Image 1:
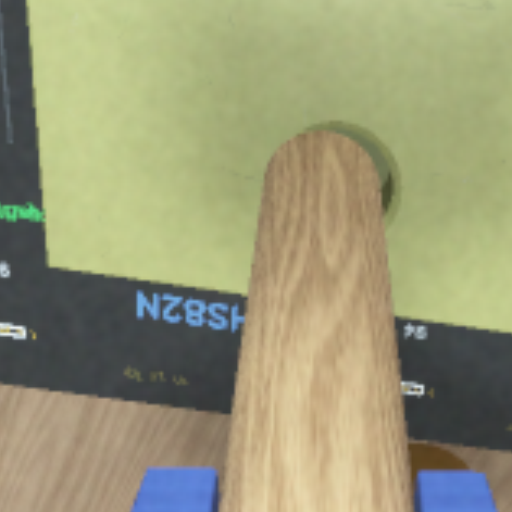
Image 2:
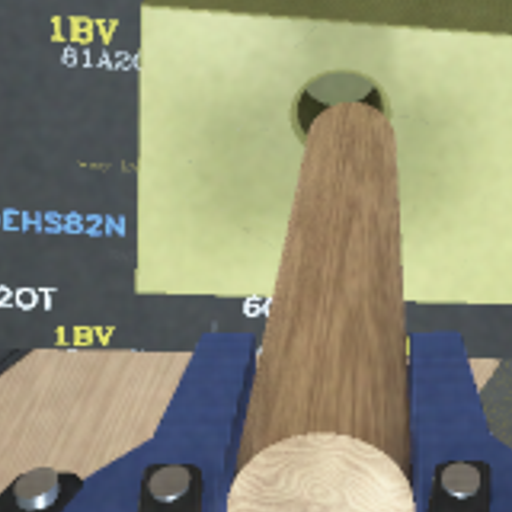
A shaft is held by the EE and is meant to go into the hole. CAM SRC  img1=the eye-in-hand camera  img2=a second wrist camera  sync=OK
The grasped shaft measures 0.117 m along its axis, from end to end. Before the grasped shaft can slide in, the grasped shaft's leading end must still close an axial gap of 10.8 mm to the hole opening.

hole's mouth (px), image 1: [337, 189]
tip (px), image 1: [321, 189]
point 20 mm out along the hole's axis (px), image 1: [331, 219]
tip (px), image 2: [351, 144]
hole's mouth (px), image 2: [340, 114]
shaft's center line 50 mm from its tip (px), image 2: [343, 241]
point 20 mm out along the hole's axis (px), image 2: [342, 153]
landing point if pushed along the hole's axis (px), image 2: [350, 124]
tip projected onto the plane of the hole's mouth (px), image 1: [325, 175]
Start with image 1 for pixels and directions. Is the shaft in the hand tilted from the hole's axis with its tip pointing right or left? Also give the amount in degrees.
left, 5.0°
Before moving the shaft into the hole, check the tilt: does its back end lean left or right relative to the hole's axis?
right
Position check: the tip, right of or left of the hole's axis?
left
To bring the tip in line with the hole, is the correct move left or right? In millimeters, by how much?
right, 3 mm
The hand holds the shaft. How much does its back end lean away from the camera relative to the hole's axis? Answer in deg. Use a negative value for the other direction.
6.7
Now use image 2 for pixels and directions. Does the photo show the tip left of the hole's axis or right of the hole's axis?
right
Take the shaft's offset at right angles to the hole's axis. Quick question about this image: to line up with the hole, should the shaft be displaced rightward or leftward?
It should be displaced leftward.
